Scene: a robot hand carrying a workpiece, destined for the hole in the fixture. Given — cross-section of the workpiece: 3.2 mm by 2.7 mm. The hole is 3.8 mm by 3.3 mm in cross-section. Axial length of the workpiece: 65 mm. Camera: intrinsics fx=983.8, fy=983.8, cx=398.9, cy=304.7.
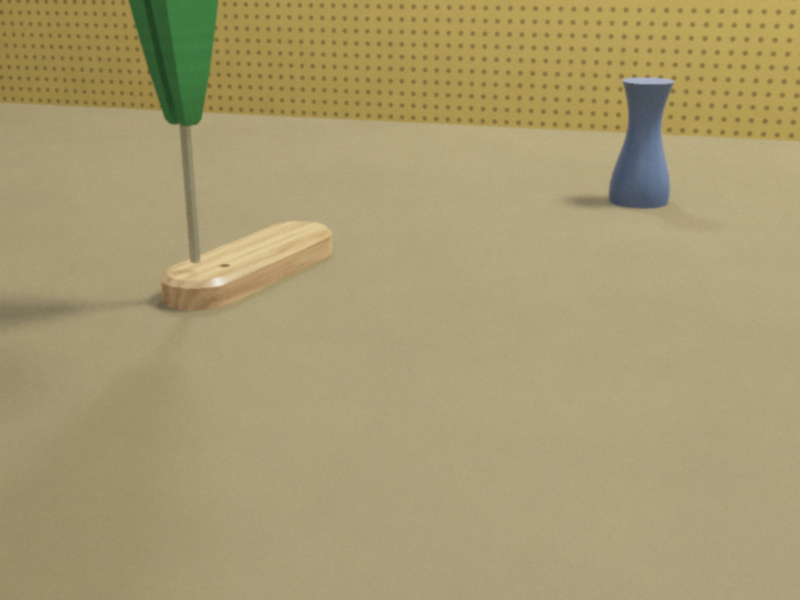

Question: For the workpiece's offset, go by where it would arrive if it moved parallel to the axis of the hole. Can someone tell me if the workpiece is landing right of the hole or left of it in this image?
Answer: It's landing left of it.
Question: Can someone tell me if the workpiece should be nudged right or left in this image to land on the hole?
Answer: It should be nudged right.
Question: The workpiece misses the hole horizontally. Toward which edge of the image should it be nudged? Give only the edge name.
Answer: right
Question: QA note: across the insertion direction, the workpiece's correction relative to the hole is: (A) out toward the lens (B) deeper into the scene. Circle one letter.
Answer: B
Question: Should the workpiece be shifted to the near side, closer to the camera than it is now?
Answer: No
